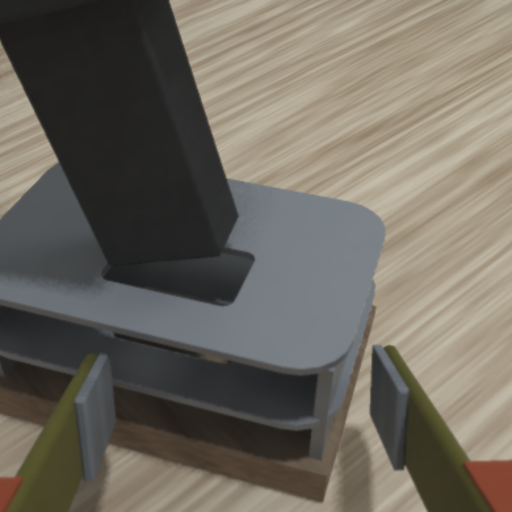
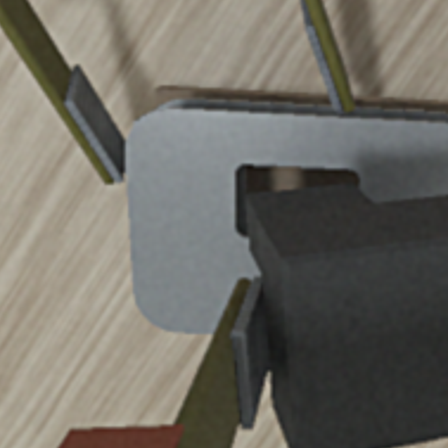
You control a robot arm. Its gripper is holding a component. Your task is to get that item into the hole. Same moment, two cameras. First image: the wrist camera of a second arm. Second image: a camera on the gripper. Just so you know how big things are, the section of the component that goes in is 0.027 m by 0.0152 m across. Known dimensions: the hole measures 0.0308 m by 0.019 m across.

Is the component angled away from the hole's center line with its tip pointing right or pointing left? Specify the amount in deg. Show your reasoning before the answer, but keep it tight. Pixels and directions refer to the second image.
Tip at (301, 217)
50 mm back along its center line: (357, 291)
If it were straight, that would be at (280, 287)
The difference has a component of 74.7 px right
At about 5.25 px/mm, that's 74.7 / 5.25 = 14.2 mm
Its tail end leans asin(14.2 / 50) = 16° that way, so its tip points left
So: 16° left
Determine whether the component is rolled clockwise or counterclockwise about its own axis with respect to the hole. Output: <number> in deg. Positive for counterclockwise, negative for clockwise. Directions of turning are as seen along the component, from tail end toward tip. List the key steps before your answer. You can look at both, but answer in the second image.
Across its tip, its midline runs from (250, 222) to (350, 211)
Matched to the hole, that would run from (250, 218) to (350, 215)
So it's rolled about 4° counterclockwise
So: 4
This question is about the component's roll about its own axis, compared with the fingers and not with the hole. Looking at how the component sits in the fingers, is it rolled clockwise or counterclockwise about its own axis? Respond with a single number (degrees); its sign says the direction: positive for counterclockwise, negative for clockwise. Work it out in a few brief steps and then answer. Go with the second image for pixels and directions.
Across its tip, its midline runs from (250, 222) to (350, 211)
Square in the fingers, that would run from (250, 222) to (350, 211)
So it's rolled about 0°
So: 0
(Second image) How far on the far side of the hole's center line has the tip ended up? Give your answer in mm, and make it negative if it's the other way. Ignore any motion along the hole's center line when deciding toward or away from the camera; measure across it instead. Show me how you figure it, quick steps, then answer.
The second image: tip at (301, 217), hole at (297, 203)
The first image: tip at (175, 244), hole at (179, 265)
Let g be the gap along the axis, d the offset away from the second image's camera, and s the offset to the right in the second image
s ≈ 2.0 mm
In the second image it looks 2.7 mm out along the axis: 0.27 g + 0.96 d - 0.02 s = 2.7
In the first image it looks 4.8 mm out along the axis: 0.77 g + 0.48 d + 0.42 s = 4.8
Solving: g = 4.1 mm, d = 1.7 mm
So: 1.7
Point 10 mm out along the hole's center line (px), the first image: (175, 229)
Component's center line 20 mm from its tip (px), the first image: (142, 161)
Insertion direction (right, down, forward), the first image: [-0.02, 0.68, 0.73]
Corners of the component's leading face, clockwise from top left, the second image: (248, 195), (349, 185), (351, 236), (252, 248)
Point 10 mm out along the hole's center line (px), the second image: (293, 214)
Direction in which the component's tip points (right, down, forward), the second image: [-0.33, -0.35, 0.88]
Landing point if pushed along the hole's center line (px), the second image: (302, 212)
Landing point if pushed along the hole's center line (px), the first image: (176, 258)
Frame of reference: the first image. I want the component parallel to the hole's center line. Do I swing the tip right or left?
Left
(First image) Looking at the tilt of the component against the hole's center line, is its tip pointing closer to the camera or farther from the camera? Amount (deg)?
8° closer
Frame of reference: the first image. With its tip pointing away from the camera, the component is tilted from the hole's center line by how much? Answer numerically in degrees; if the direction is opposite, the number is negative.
-8
